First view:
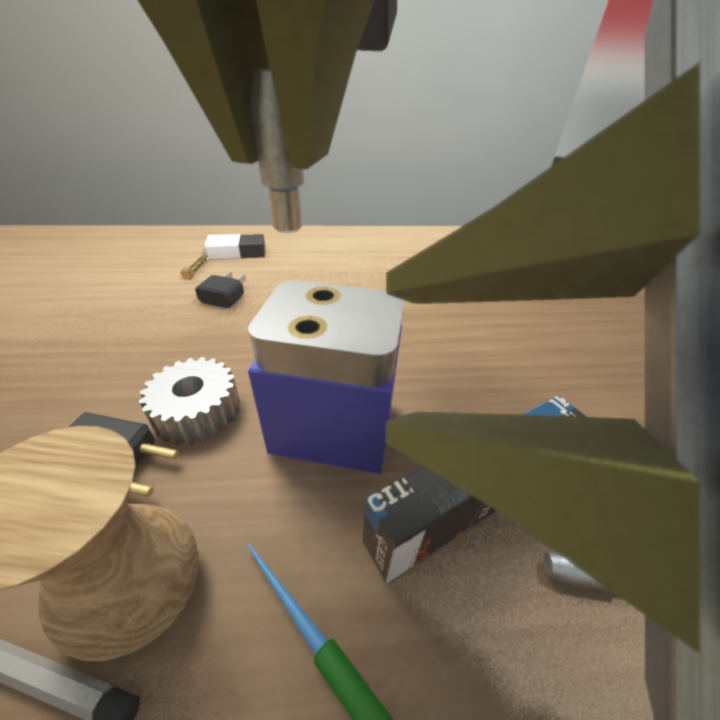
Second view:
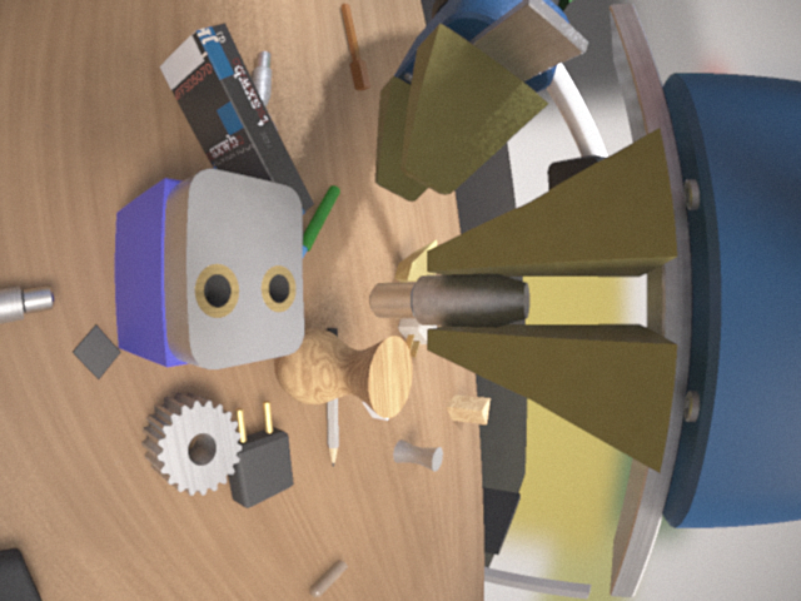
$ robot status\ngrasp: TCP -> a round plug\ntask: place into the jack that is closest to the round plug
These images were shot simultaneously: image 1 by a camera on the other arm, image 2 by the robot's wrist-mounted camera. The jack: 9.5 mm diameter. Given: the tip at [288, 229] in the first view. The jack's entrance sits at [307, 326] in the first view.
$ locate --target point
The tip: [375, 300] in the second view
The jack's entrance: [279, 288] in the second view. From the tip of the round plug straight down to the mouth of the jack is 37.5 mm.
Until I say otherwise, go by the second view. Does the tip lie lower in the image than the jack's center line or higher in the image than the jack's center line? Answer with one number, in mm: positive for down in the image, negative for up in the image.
3.7

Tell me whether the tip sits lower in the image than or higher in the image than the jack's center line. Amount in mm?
lower, 3.7 mm

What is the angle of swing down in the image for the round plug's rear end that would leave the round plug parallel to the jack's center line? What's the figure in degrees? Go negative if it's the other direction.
0

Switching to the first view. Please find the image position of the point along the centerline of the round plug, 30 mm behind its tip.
[276, 116]

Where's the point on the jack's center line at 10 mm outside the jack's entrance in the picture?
[305, 304]

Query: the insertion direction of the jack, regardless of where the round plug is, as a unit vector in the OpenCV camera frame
[-0.03, 0.76, 0.65]

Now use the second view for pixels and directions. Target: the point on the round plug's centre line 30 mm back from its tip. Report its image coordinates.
[487, 300]

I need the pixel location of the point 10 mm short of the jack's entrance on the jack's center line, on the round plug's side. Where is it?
[300, 288]

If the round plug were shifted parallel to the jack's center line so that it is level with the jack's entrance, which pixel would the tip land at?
[281, 300]

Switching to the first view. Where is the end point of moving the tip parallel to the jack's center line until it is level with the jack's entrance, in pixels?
[297, 326]

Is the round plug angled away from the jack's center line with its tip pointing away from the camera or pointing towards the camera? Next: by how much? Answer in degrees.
away, 1°

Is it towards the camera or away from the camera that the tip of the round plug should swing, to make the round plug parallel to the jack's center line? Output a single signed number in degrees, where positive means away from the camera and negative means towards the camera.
-1
